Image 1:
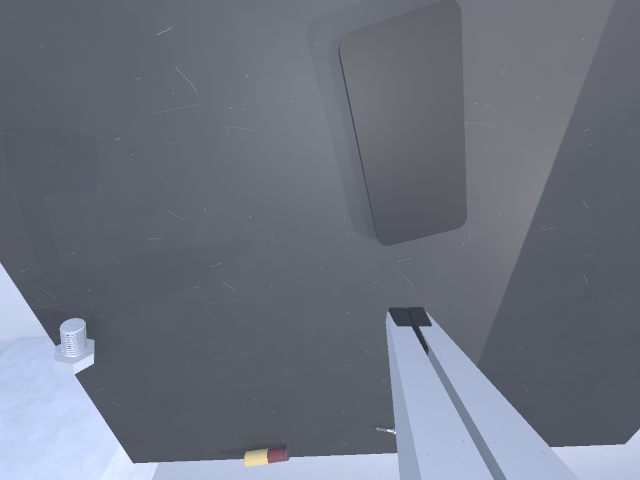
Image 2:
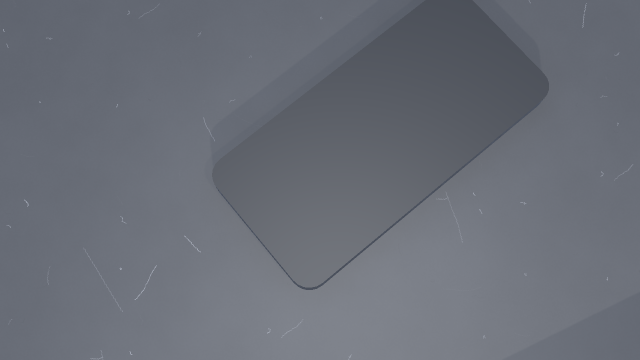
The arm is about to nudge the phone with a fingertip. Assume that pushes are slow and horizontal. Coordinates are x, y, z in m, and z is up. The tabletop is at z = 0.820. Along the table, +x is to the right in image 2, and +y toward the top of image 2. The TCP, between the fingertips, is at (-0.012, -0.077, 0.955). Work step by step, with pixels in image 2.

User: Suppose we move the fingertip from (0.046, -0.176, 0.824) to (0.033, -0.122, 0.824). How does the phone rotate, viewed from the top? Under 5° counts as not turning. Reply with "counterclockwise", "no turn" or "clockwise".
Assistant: Center of mass: (382, 131)
Path: (383, 308) to (355, 195)
Looking along the push, its line passes 0.021 m left of the center of mass.
Pushing on the left turns it clockwise.
Answer: clockwise
